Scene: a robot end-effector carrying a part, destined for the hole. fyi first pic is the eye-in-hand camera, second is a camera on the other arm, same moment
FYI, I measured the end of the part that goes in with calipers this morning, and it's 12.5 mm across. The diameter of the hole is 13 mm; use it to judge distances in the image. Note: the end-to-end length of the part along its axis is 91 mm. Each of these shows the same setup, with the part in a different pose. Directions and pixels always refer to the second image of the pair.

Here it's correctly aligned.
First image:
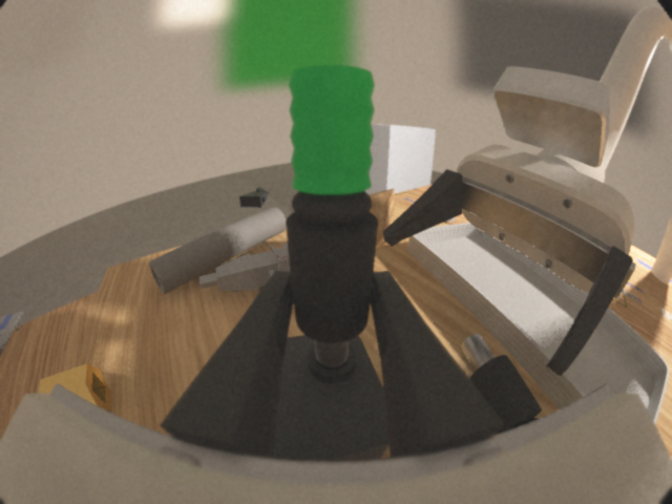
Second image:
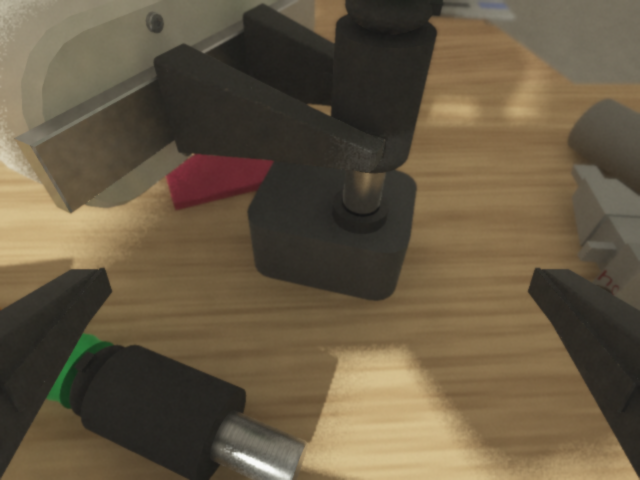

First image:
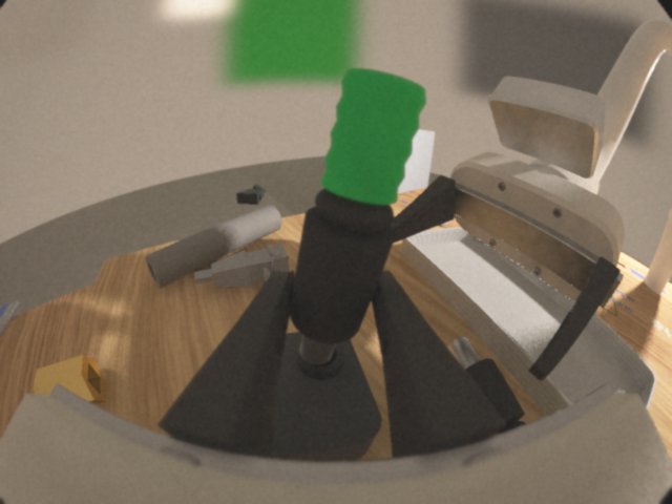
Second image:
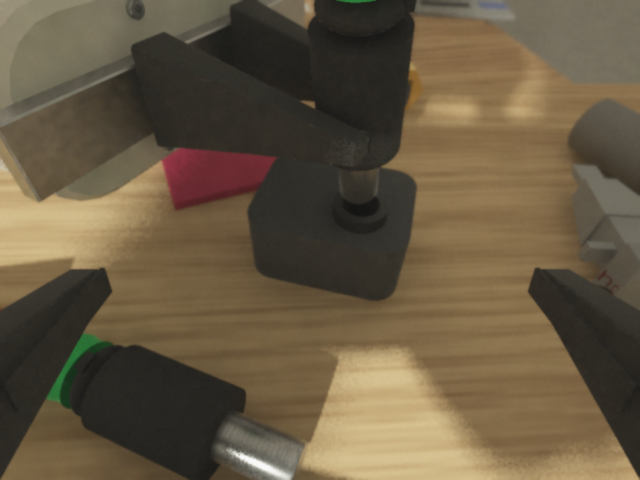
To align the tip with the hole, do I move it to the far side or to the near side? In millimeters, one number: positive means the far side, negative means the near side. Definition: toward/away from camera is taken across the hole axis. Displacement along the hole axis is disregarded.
-2.4

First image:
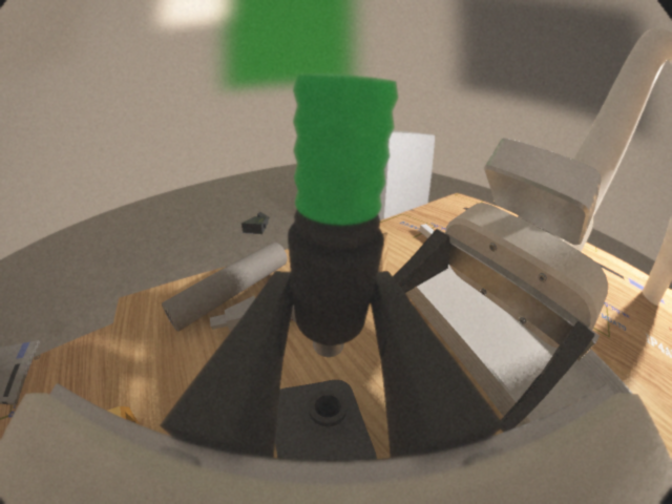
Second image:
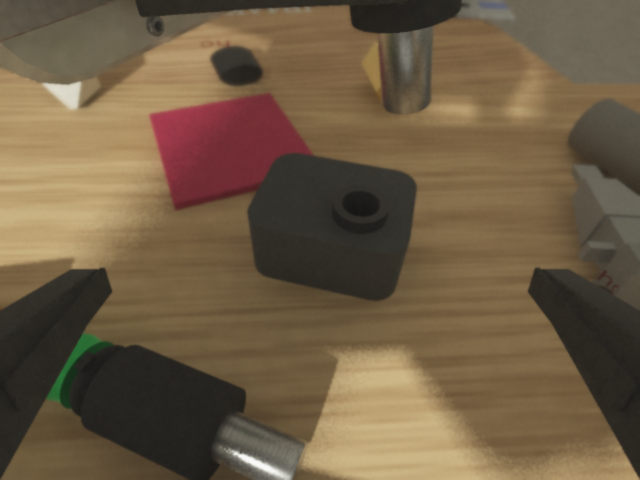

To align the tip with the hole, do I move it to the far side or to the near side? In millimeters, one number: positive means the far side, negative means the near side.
+2.9
